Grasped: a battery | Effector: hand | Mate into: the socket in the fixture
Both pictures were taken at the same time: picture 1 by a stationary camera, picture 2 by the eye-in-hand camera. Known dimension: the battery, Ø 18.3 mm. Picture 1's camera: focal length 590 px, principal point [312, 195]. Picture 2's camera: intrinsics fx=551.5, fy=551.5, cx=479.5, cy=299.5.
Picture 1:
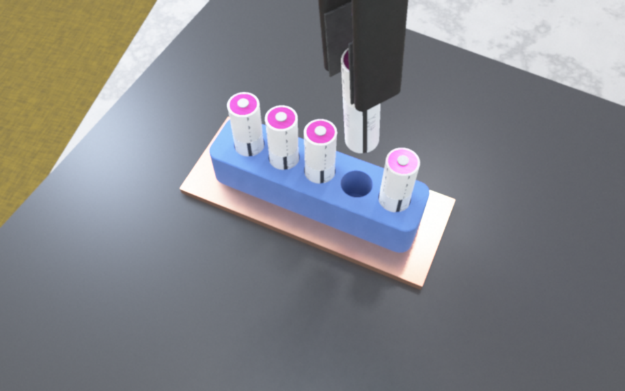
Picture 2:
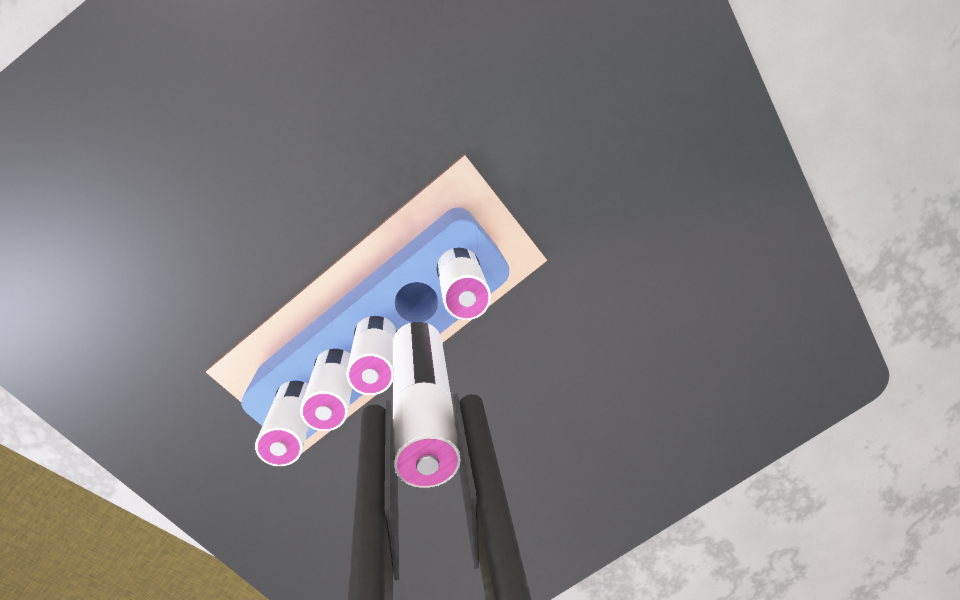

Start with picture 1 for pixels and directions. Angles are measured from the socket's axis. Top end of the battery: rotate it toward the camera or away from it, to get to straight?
Away
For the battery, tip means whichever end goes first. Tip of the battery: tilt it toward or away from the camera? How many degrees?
Toward, 4°
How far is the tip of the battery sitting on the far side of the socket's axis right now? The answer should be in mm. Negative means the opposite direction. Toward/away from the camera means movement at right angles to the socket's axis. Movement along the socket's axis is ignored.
0.5
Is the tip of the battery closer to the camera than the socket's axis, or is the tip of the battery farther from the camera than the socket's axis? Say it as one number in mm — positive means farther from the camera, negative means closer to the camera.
0.5
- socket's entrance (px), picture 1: [356, 183]
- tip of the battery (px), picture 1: [362, 139]
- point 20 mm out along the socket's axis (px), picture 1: [358, 165]
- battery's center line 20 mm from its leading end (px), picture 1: [361, 117]
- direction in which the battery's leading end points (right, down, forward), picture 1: [0.08, 0.47, 0.88]
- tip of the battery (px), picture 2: [417, 342]
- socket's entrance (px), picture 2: [416, 302]
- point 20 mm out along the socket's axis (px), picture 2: [417, 319]
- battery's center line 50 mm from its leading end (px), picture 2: [424, 427]
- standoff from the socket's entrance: 44.0 mm
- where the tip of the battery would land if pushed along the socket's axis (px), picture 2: [415, 302]
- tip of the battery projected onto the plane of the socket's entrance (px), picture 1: [356, 183]
